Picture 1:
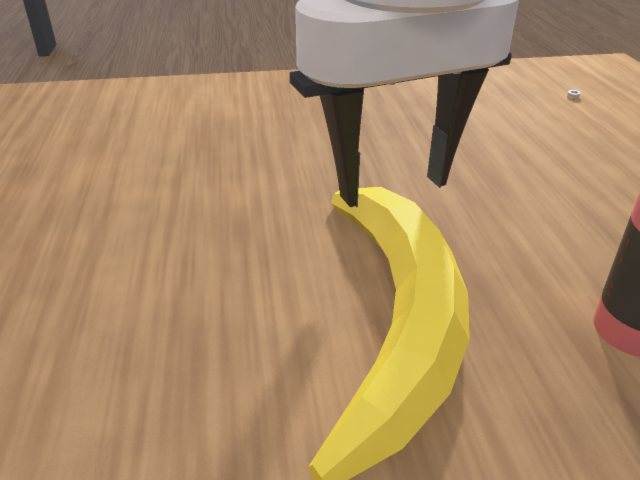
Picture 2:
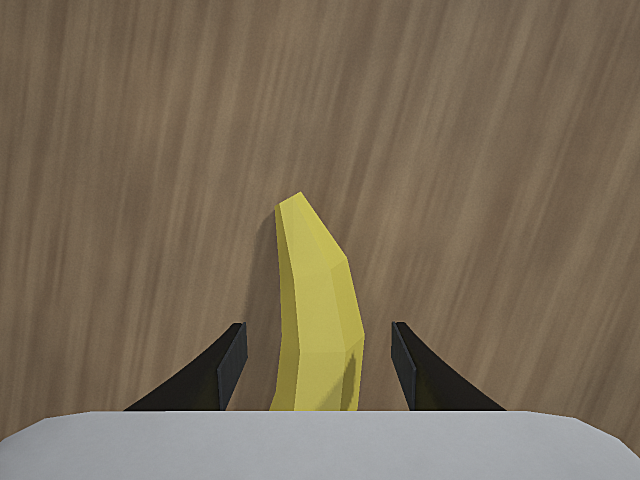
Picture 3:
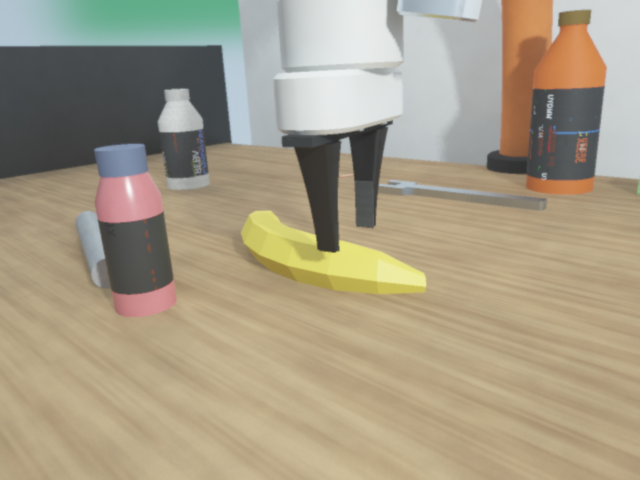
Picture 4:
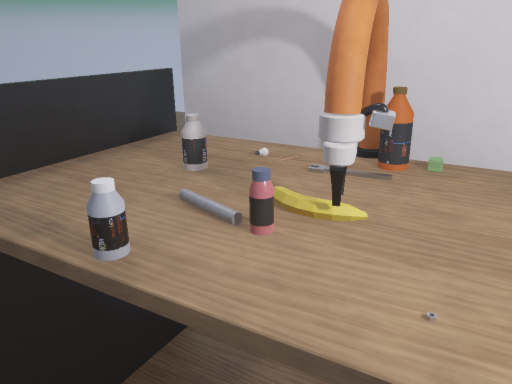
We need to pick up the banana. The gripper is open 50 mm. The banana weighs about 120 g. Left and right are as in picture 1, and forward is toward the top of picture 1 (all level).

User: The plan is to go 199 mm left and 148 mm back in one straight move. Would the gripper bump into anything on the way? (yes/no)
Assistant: no
